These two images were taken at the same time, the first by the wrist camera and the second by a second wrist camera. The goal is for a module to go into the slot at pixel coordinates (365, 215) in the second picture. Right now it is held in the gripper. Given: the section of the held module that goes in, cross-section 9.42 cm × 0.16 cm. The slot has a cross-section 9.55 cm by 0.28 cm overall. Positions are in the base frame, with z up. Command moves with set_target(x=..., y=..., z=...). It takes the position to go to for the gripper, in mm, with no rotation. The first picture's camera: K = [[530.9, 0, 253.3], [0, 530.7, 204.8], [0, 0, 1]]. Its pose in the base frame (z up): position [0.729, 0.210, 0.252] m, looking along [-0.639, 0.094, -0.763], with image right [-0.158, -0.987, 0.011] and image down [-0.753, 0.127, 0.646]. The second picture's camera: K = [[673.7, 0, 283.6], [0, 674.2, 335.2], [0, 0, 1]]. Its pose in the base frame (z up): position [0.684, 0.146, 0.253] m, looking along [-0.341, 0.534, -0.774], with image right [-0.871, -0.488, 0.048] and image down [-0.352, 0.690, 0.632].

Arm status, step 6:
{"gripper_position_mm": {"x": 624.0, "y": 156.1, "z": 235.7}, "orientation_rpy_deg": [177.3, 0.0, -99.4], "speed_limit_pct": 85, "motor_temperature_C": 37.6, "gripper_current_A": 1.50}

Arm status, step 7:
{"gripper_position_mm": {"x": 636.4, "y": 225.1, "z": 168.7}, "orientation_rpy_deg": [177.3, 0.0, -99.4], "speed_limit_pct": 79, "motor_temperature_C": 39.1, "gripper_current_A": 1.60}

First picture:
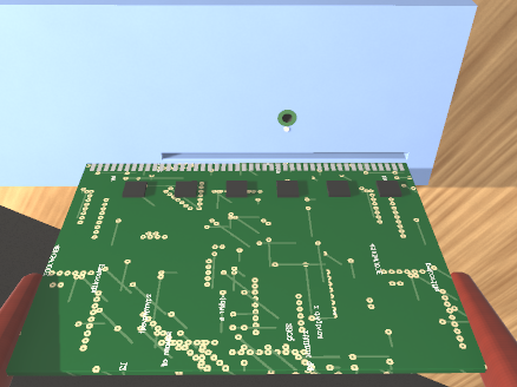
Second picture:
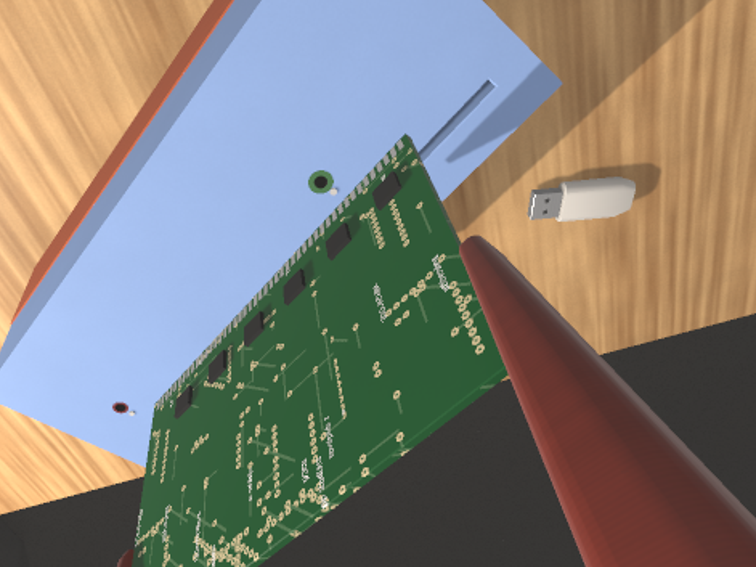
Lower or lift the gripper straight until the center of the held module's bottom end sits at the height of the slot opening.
set_target(x=636.4, y=225.1, z=126.0)
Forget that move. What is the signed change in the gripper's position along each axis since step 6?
{"x": 12.4, "y": 69.0, "z": -67.0}
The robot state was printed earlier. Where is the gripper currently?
{"x": 636.4, "y": 225.1, "z": 168.7}
